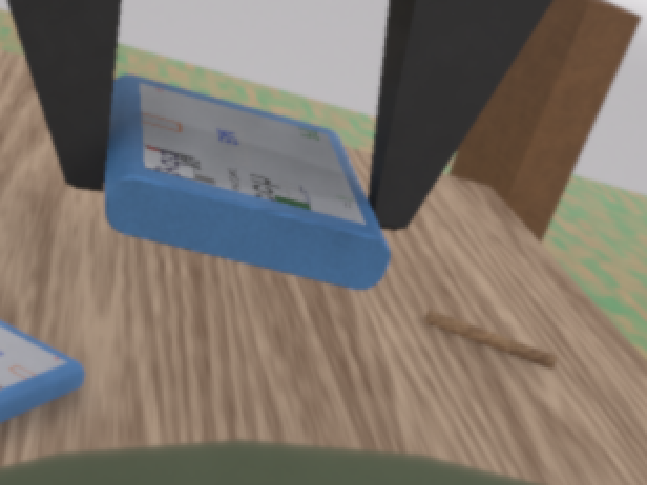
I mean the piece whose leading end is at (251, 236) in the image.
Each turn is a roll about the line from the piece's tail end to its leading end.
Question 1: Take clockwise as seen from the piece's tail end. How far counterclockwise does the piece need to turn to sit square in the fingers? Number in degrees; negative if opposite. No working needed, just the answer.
-7
